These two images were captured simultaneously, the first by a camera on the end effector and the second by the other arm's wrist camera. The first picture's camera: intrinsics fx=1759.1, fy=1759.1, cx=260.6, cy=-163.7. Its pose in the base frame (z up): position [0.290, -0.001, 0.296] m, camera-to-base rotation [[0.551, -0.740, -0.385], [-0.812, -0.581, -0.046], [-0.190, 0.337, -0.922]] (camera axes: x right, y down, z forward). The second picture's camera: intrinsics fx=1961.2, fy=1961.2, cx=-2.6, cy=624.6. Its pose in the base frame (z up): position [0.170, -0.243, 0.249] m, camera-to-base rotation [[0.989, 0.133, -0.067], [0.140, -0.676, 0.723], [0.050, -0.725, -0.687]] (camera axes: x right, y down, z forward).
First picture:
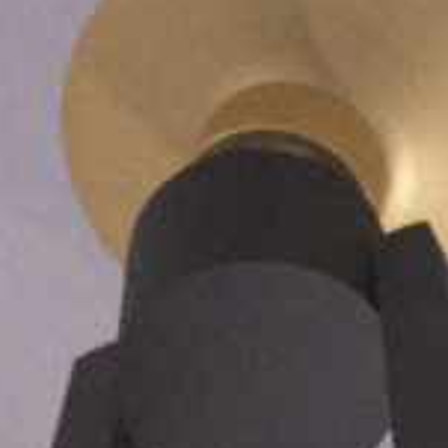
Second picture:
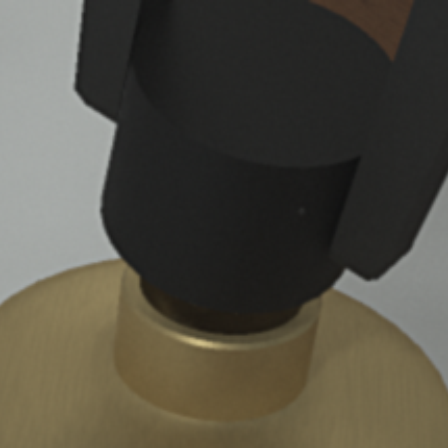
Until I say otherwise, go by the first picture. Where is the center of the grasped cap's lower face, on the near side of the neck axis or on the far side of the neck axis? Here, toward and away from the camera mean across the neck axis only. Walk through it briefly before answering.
The first picture: leading end at (258,261), neck at (274,215)
The second picture: leading end at (226,223), neck at (221,287)
Let g be the gap along the axis, d the offset away from the first picture's camera, and s the offset to the right in the first picture
s ≈ -0.1 mm
In the first picture it looks 5.5 mm out along the axis: 0.56 g + 0.83 d = 5.5
In the second picture it looks 7.4 mm out along the axis: 0.84 g - 0.18 d - 0.51 s = 7.4
Solving: g = 8.9 mm, d = 0.6 mm
Final answer: far side

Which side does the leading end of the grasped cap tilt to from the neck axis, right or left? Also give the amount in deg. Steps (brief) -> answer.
Leading end at (258,261)
20 mm back along its center line: (257,371)
If it were straight, that would be at (221,367)
The difference has a component of 35.5 px right
At about 9.51 px/mm, that's 35.5 / 9.51 = 3.7 mm
Its rear end leans asin(3.7 / 20) = 11° that way, so its leading end points left
Final answer: 11° left
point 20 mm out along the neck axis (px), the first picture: (241,313)
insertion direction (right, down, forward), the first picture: [0.19, -0.34, 0.92]
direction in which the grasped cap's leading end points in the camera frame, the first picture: [0.00, -0.36, 0.93]
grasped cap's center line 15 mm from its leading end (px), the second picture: (254,123)
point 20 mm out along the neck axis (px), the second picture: (244,140)
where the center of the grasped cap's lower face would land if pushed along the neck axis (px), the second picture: (216,287)
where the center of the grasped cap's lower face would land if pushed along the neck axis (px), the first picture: (272,219)
